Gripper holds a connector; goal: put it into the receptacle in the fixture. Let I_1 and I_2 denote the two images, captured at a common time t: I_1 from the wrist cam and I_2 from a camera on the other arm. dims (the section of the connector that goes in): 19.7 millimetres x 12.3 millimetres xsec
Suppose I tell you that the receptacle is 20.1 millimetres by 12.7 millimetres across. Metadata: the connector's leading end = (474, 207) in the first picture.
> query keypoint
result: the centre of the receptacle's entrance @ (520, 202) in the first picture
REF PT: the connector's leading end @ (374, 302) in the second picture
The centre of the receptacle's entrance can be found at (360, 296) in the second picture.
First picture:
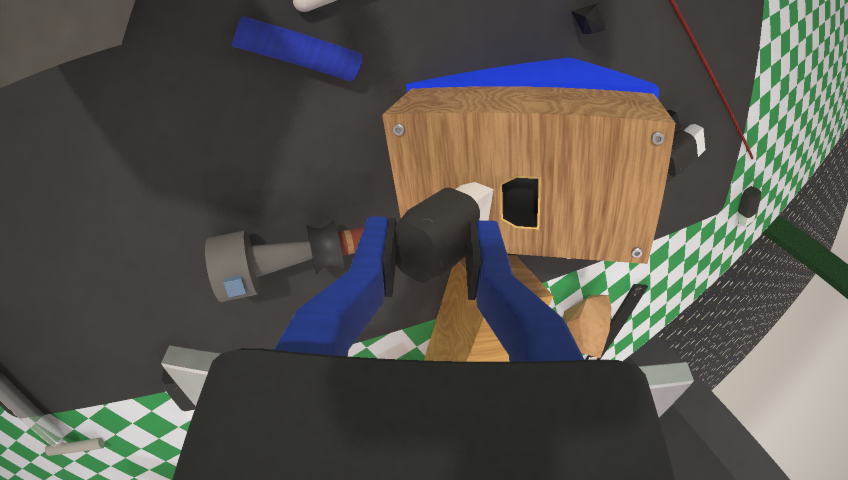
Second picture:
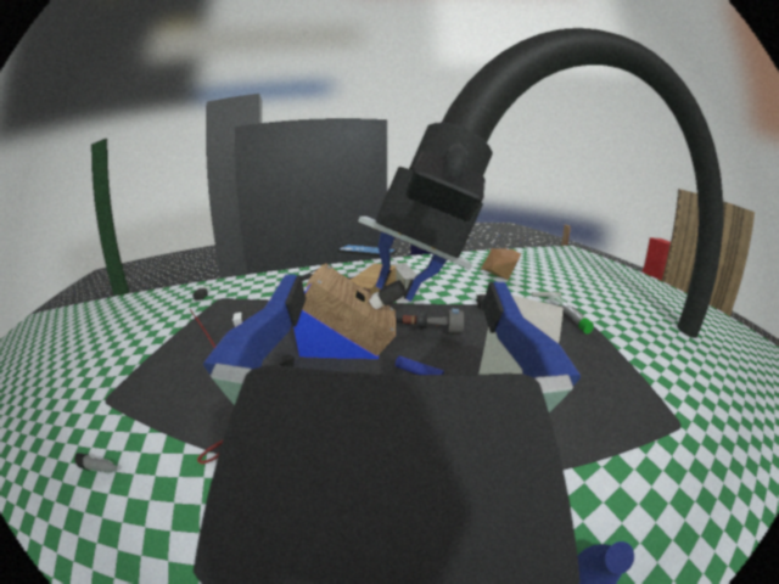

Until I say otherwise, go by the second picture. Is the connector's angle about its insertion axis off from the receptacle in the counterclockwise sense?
No.
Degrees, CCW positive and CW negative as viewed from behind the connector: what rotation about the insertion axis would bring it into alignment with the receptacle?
9°
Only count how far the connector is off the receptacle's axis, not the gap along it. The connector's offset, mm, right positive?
15 mm
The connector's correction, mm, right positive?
-15 mm
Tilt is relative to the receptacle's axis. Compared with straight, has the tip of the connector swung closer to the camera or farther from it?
farther
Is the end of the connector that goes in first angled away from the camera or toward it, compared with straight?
away
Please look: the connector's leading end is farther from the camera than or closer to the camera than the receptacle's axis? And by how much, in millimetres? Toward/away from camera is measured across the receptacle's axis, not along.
4 mm farther
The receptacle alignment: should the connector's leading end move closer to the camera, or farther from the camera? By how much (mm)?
4 mm closer
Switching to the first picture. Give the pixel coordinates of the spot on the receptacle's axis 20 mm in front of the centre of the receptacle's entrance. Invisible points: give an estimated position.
(514, 235)
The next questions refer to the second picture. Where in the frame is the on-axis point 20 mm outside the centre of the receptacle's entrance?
(371, 282)
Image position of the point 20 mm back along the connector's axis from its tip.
(389, 293)
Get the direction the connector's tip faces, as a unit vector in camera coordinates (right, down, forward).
[-0.83, 0.45, 0.32]
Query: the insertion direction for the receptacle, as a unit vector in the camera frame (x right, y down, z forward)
[-0.60, 0.74, 0.32]
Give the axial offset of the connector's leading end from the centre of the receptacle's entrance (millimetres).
3
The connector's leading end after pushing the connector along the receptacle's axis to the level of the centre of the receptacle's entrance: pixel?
(372, 304)
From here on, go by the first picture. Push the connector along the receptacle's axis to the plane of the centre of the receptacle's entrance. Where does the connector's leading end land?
(476, 203)
